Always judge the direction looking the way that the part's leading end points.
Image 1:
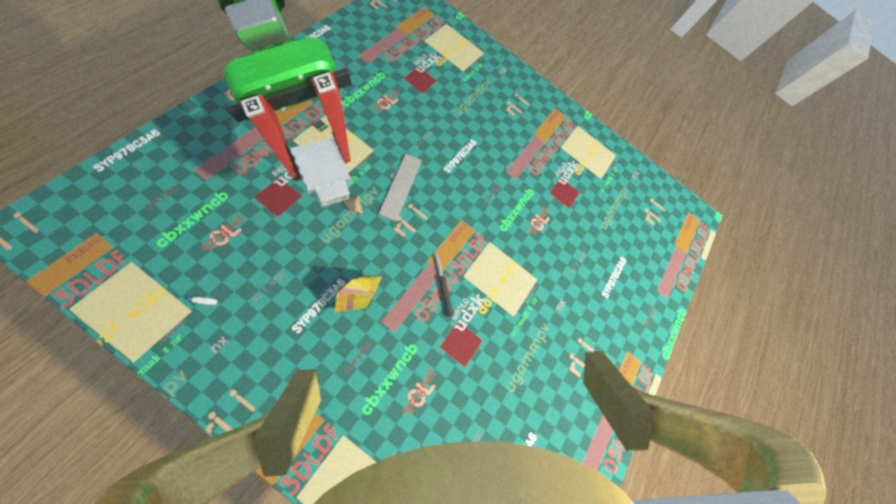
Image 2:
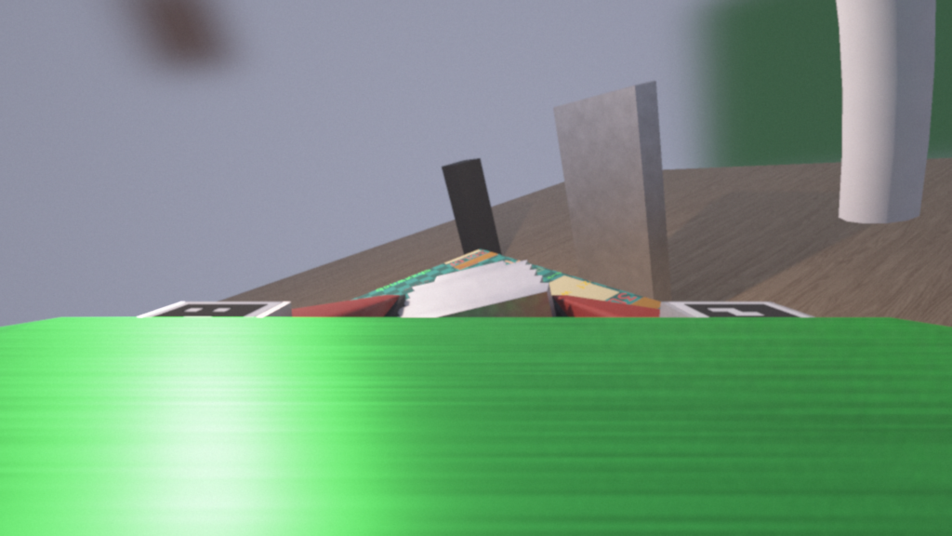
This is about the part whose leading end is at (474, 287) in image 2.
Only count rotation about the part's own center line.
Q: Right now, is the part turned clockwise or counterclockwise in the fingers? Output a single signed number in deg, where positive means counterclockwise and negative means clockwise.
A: +14
